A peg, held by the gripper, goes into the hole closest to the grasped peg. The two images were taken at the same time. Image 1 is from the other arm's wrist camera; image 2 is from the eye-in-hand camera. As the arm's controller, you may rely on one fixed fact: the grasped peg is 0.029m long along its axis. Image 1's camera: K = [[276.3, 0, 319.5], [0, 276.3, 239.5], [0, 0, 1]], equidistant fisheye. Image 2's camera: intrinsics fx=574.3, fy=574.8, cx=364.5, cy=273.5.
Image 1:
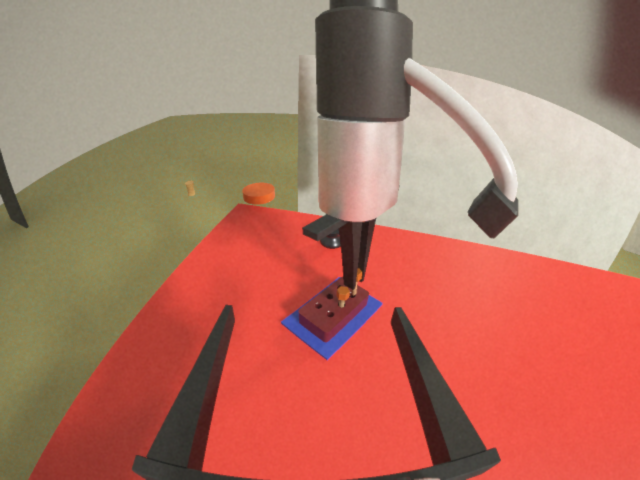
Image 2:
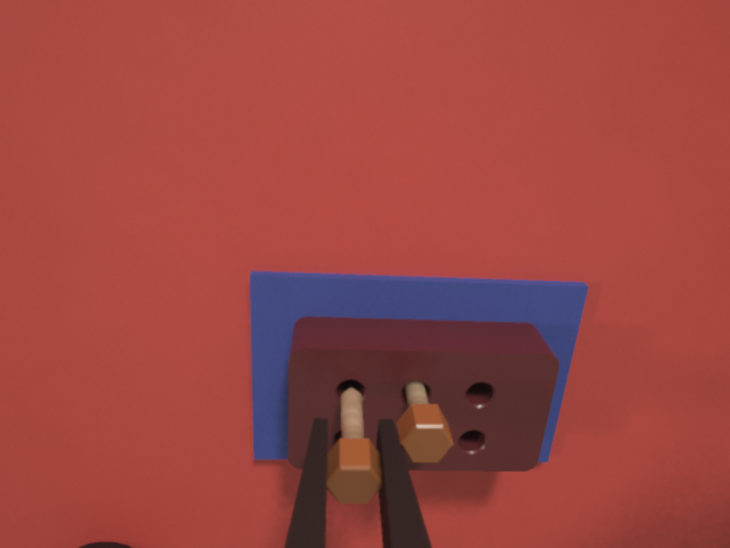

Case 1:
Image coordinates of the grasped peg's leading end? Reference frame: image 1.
[353, 294]

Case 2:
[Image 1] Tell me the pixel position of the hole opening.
[351, 295]

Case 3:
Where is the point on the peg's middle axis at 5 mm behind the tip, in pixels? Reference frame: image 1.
[353, 291]

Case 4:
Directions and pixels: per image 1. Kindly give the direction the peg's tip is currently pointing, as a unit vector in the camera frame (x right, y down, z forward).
[0.02, 0.84, 0.54]

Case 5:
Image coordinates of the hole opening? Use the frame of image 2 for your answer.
[350, 392]

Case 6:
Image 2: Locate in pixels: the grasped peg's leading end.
[351, 389]

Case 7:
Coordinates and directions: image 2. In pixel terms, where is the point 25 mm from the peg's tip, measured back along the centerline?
[353, 471]

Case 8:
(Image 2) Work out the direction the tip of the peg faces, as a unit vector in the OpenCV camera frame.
[-0.04, -0.46, 0.89]

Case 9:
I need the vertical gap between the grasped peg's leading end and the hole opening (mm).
1 mm

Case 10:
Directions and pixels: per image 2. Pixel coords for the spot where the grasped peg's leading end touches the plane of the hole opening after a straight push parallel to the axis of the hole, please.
[350, 386]

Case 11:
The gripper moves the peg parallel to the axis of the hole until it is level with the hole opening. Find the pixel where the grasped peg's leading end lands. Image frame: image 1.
[353, 296]

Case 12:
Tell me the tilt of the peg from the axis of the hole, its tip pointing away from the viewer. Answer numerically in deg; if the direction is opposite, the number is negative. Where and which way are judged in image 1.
-2

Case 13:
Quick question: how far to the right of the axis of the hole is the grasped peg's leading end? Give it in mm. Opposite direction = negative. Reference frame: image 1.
2

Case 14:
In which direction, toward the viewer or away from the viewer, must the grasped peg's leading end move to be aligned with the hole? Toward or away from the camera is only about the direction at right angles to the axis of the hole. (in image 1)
away

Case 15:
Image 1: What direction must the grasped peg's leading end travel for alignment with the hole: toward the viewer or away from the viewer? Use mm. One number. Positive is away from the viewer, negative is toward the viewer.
1
